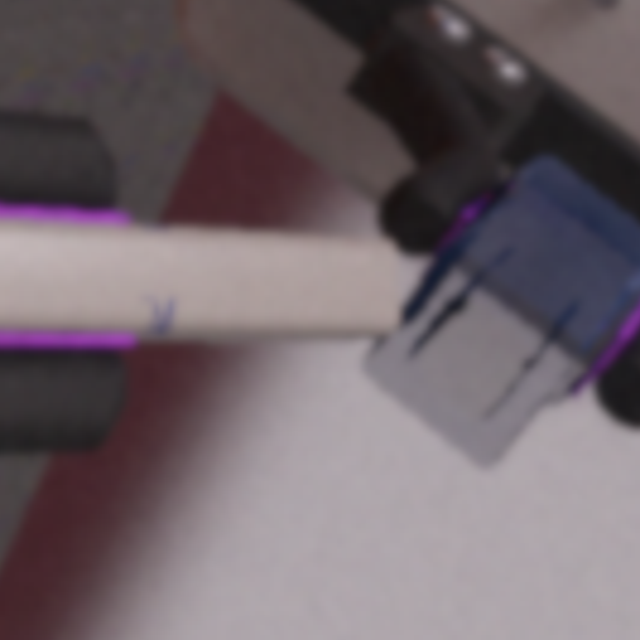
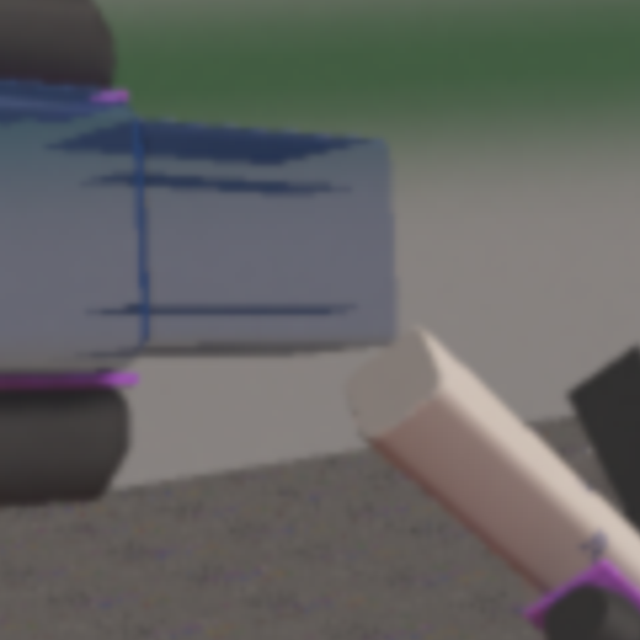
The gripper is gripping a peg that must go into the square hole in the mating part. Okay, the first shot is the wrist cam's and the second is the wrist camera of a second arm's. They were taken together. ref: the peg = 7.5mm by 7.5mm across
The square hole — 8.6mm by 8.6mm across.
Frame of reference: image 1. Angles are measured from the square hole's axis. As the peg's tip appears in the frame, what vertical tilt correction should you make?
Tip tilted up
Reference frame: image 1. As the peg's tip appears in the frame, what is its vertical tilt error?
Tip tilted down
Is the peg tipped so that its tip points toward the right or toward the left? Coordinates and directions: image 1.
Its tip points toward the right.
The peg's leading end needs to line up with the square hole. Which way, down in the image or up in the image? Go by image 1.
down
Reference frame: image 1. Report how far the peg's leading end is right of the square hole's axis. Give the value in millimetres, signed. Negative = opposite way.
-7
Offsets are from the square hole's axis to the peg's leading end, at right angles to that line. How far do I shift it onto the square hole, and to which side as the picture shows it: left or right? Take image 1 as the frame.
7 mm to the right
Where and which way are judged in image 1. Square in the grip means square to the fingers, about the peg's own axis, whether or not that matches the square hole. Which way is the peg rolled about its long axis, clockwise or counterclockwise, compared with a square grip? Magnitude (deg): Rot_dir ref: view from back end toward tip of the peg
0°
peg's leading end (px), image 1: x=368, y=291
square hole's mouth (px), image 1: x=468, y=359
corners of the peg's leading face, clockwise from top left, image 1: x=335, y=250, x=397, y=237, x=402, y=334, x=340, y=343
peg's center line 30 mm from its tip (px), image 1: x=37, y=280
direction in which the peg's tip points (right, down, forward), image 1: [0.80, -0.01, 0.61]
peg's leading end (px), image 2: x=392, y=382
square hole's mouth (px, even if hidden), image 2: x=328, y=252
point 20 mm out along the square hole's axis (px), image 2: x=530, y=259
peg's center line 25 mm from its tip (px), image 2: x=572, y=547
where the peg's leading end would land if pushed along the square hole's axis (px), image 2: x=344, y=383
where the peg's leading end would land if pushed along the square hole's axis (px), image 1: x=385, y=278
